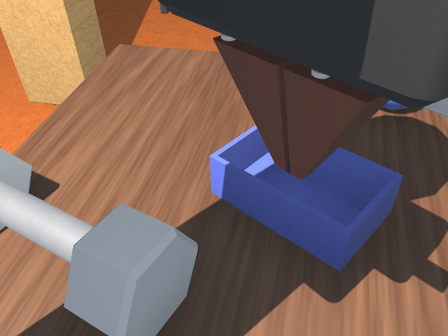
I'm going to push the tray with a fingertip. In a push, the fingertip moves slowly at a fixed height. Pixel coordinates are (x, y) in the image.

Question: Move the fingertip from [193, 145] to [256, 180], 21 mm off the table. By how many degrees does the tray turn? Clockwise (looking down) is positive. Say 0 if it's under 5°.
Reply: -12
